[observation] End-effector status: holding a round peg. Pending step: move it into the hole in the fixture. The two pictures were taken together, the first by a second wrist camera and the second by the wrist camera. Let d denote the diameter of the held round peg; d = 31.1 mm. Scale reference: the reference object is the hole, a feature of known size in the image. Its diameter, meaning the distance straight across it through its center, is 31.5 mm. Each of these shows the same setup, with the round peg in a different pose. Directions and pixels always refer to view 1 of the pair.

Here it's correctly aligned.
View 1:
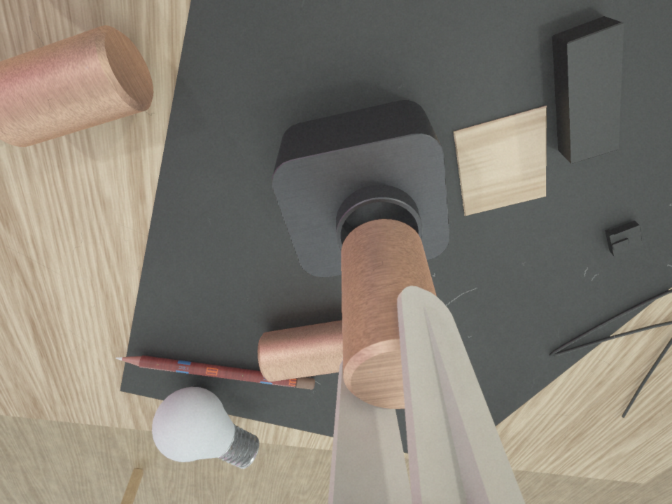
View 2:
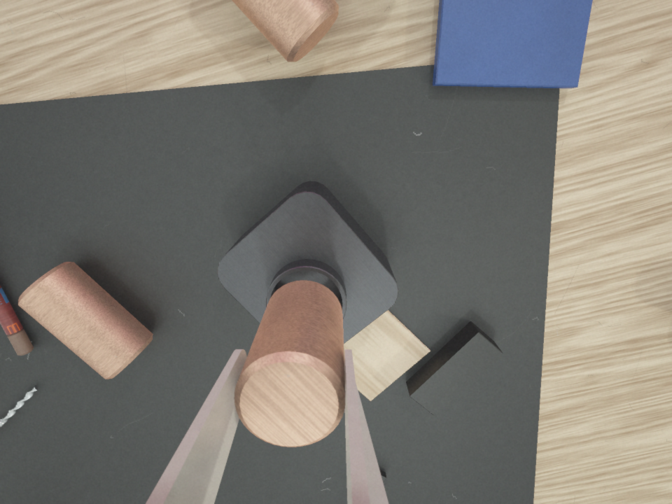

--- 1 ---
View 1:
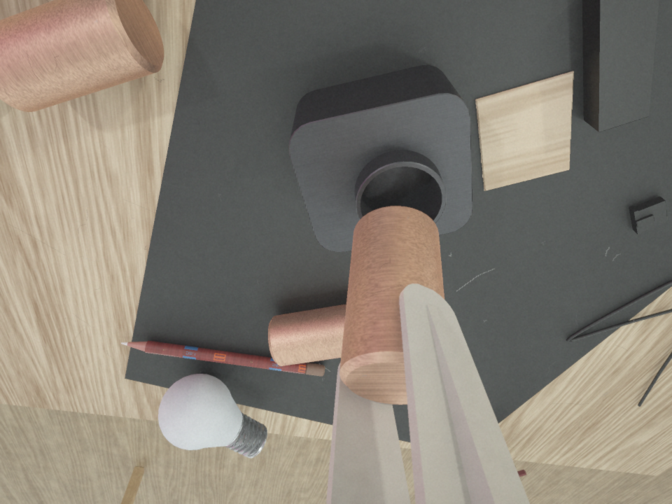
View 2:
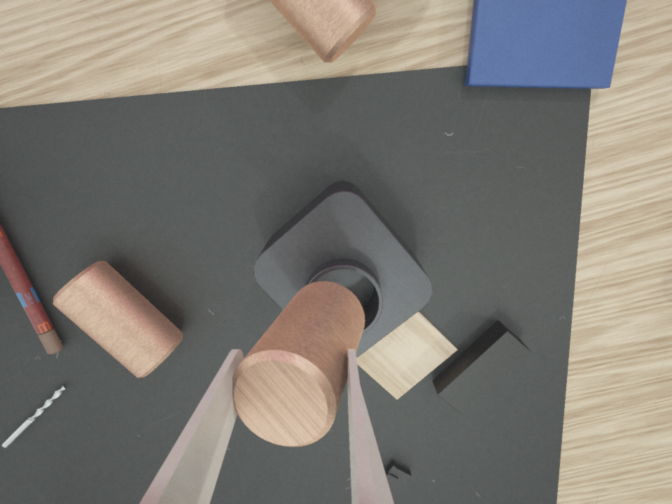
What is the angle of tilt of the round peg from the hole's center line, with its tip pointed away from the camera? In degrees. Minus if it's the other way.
-8.6

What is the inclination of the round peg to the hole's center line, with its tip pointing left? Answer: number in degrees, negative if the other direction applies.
-8.3

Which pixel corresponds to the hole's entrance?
(400, 203)

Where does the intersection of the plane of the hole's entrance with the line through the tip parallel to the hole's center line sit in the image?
(392, 216)

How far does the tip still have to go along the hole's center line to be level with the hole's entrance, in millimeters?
11.7 mm

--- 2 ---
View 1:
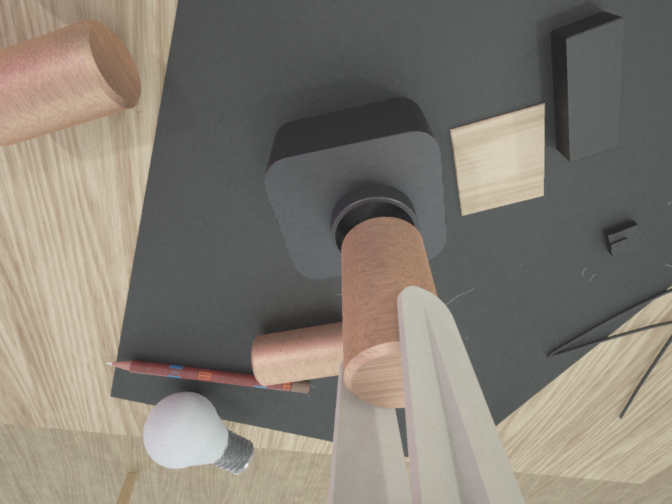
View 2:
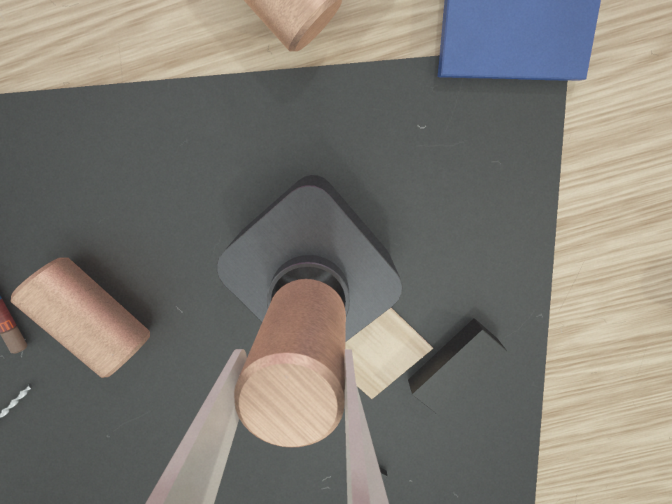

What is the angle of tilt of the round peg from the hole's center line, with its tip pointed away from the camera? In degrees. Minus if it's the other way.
-1.8

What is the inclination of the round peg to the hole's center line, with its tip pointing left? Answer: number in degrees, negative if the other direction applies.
-1.0

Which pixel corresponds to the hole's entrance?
(375, 236)

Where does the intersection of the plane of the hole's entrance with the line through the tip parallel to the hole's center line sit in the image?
(380, 238)

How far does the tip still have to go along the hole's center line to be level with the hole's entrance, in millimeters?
5.6 mm

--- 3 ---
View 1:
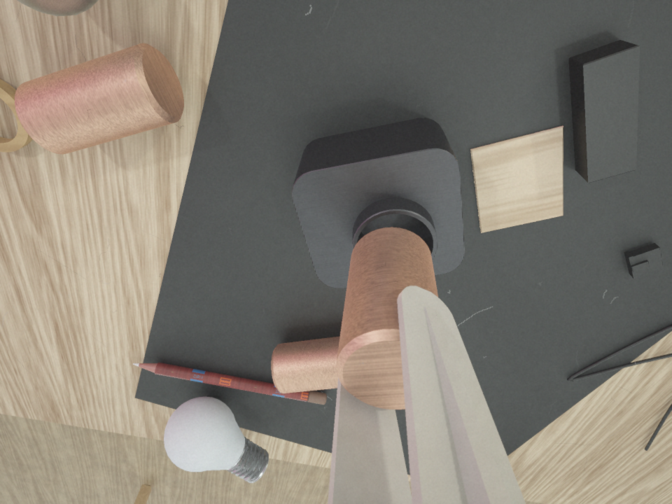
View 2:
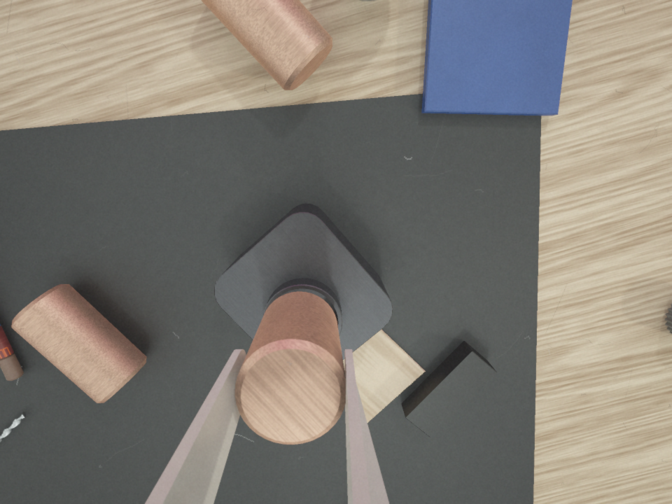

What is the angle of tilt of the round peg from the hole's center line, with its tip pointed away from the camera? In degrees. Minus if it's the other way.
3.6

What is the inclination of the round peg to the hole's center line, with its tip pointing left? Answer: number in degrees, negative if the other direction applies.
-2.5

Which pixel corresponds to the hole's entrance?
(394, 247)

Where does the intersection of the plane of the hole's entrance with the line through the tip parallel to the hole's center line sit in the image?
(389, 245)

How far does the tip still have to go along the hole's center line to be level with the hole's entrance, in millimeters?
9.8 mm

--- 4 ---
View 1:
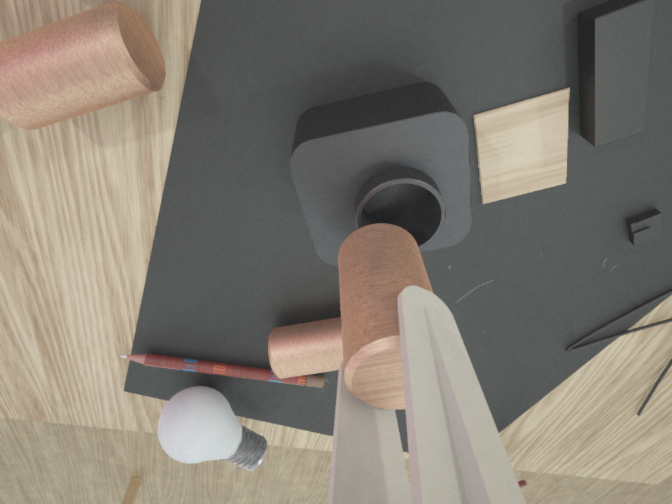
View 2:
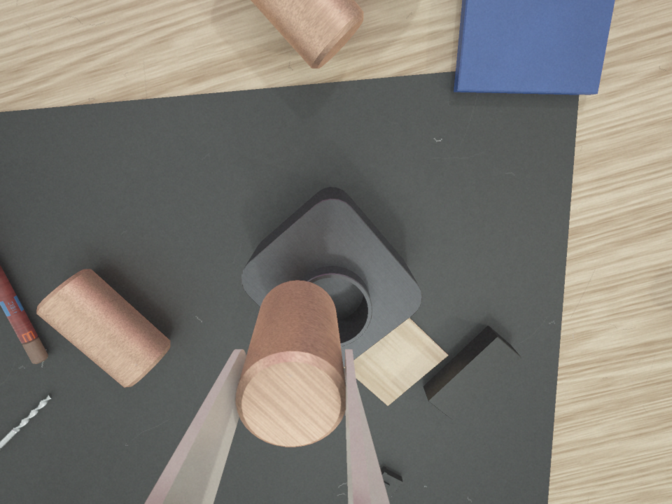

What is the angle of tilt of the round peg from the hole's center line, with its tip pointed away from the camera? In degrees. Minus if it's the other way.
1.8

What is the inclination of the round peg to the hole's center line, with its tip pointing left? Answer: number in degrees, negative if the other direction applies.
1.5

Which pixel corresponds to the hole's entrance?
(400, 219)

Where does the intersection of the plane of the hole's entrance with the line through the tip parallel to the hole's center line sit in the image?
(376, 242)

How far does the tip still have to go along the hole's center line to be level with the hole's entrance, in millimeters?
8.2 mm

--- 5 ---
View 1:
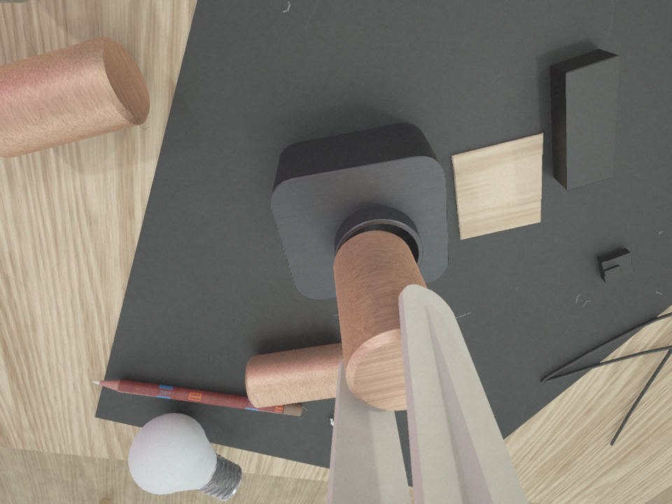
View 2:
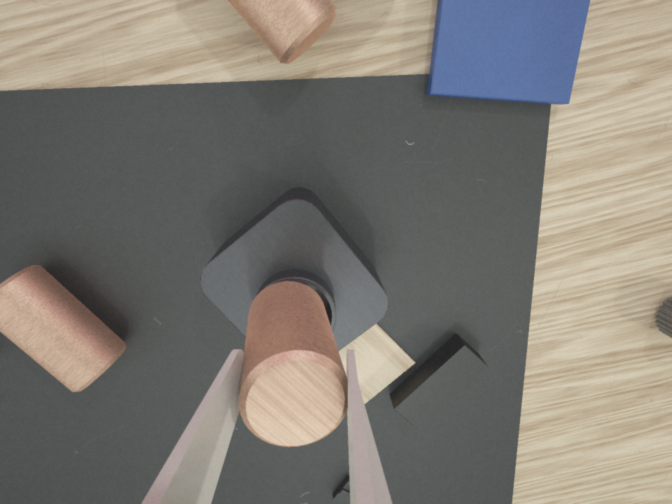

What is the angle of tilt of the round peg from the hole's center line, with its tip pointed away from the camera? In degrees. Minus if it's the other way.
4.4

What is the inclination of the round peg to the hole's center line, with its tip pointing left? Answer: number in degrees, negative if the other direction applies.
3.3

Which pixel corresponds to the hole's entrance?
(379, 257)

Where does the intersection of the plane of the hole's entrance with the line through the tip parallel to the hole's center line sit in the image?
(372, 261)

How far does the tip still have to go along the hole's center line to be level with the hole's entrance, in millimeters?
1.5 mm
